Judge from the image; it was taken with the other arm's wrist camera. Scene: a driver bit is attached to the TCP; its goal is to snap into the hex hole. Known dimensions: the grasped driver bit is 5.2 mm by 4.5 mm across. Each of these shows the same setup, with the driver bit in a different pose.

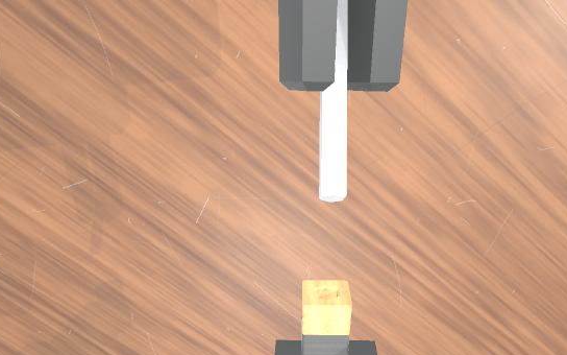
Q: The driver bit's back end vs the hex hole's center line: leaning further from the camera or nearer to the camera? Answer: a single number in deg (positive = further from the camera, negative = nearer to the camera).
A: +33
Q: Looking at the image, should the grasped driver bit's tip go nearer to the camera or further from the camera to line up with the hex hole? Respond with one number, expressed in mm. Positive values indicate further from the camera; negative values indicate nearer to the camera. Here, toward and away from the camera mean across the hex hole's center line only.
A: +3.9

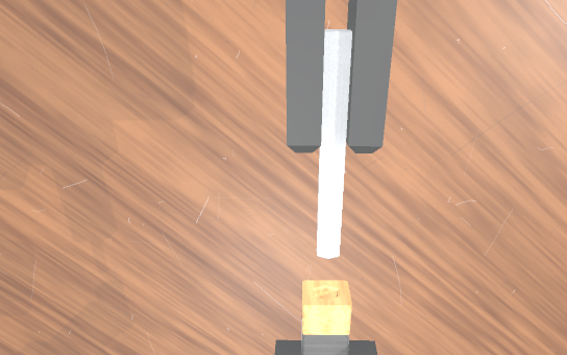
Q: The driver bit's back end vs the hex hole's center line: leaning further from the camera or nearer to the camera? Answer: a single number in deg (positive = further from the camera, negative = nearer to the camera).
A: 0
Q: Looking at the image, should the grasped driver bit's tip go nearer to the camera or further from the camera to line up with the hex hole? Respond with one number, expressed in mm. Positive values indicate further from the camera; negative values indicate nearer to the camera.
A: 0.0

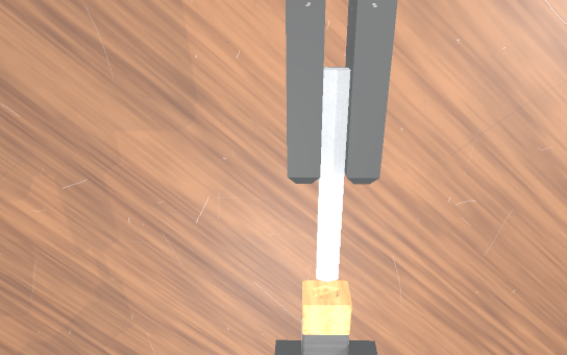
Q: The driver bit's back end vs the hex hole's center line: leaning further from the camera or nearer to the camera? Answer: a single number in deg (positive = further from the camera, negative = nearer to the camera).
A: 0
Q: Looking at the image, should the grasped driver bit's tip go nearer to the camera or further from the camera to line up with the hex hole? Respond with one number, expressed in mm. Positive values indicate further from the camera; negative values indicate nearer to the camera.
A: +0.1

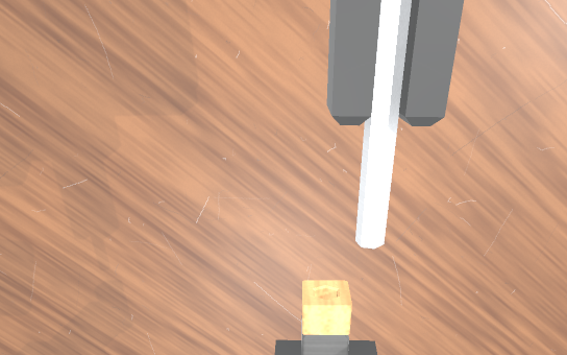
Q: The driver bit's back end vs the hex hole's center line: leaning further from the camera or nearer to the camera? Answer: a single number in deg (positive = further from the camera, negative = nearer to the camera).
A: 0
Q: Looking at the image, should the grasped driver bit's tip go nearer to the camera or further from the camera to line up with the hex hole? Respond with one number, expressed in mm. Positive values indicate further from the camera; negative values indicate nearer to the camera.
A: +6.8

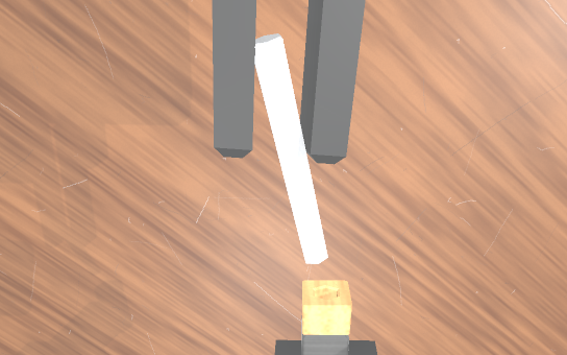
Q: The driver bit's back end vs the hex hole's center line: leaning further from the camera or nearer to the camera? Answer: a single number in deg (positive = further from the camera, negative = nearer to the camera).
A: -13
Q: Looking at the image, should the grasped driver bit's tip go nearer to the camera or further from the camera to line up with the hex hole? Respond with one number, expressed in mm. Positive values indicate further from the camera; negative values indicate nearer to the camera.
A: +2.4

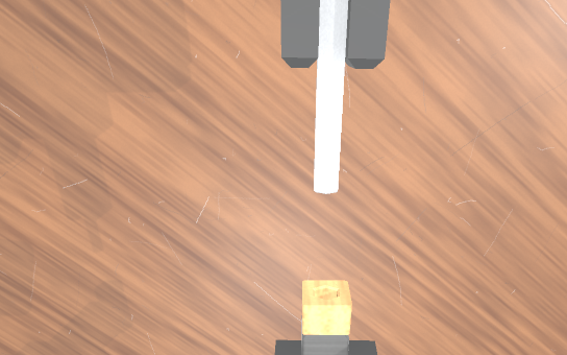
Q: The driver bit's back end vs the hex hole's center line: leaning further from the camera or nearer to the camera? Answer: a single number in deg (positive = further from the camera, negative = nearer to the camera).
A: 0
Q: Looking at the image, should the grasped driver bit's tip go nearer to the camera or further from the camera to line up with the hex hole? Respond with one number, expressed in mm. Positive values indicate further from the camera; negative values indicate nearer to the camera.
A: -1.6
